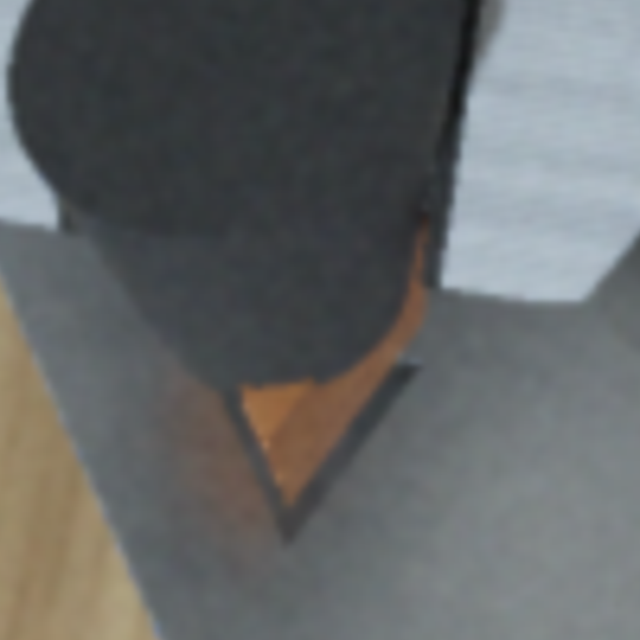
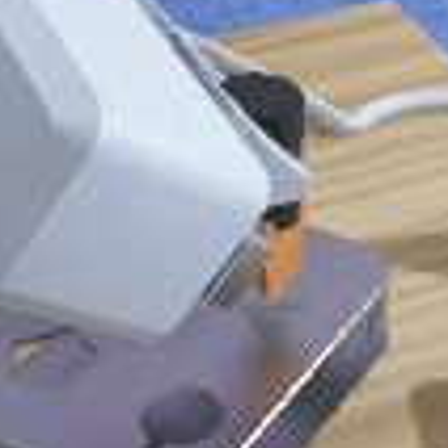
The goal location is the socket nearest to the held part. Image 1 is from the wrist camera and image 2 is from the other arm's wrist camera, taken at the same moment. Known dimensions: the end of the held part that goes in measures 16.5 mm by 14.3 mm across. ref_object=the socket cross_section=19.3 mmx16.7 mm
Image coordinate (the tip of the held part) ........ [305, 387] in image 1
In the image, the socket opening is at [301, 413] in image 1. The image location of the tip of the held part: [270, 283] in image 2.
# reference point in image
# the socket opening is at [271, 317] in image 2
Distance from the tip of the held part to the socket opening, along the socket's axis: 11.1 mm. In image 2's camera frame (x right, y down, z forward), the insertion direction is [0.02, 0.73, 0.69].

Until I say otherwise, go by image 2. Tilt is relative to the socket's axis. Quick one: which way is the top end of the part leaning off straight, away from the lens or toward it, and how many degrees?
Toward the lens, 6°

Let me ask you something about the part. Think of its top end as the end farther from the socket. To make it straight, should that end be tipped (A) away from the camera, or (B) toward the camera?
A

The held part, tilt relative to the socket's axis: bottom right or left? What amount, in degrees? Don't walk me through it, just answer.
0°
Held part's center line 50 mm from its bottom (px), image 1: [248, 112]
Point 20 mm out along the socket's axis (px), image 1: [313, 366]
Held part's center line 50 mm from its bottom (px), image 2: [263, 118]
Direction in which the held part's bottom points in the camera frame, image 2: [0.01, 0.65, 0.76]
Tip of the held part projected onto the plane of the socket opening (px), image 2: [271, 318]
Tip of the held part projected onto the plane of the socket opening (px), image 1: [299, 411]

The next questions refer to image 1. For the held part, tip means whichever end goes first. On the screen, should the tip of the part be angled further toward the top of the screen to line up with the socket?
Yes

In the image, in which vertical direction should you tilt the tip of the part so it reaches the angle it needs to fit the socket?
Up
